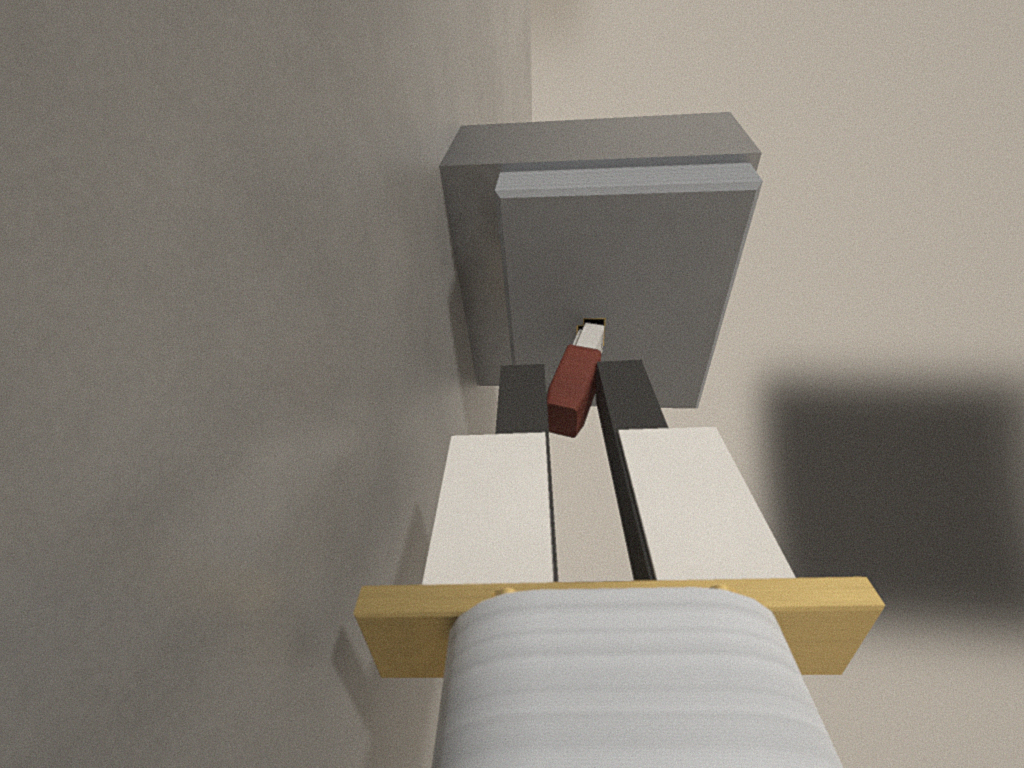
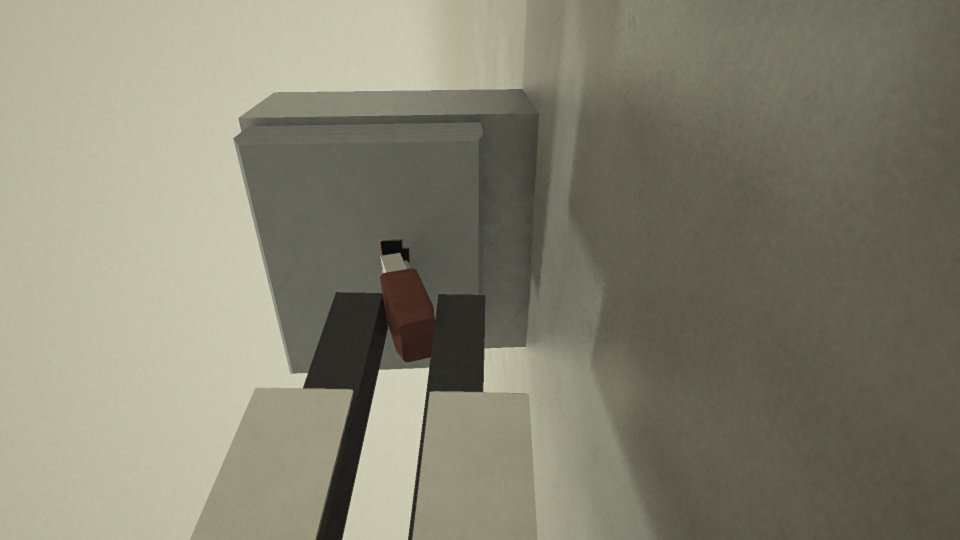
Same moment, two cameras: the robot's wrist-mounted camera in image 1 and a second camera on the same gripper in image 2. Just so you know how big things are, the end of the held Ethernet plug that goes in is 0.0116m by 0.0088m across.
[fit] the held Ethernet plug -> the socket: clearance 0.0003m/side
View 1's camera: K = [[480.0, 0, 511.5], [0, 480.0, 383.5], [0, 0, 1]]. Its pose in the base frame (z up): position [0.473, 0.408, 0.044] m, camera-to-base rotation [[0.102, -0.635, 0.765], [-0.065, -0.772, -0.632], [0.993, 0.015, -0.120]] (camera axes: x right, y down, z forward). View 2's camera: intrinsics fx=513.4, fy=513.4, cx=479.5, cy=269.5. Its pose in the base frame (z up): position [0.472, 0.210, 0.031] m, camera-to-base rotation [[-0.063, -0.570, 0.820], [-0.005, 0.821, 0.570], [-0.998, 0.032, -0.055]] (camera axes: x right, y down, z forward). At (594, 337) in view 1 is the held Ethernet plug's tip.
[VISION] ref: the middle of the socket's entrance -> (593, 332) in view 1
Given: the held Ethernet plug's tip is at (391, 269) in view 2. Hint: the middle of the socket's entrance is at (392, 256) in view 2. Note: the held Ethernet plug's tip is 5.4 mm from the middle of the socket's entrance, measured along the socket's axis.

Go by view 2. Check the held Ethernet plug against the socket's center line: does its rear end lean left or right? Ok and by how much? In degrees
Right, 15°
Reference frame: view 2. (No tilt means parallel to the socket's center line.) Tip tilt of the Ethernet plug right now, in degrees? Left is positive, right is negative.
+15°
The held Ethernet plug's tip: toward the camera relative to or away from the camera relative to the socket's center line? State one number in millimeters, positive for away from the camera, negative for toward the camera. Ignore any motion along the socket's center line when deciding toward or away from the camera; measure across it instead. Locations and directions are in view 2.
2.0
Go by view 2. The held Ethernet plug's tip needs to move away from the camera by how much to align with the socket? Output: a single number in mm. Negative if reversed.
-2.0
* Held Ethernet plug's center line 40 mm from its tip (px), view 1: (562, 416)
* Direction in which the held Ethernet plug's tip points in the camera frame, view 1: [0.35, -0.67, 0.66]
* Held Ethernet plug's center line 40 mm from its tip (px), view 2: (417, 336)
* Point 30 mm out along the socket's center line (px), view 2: (384, 303)
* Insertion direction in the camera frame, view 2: [-0.06, -0.50, 0.86]
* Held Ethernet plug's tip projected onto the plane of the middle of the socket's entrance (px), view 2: (392, 261)
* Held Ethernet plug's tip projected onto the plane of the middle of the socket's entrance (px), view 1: (594, 327)
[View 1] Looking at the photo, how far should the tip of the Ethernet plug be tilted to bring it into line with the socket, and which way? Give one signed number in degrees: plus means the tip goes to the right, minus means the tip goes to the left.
-15°
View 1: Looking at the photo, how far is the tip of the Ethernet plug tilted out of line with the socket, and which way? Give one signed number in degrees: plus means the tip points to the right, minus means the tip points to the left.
15°
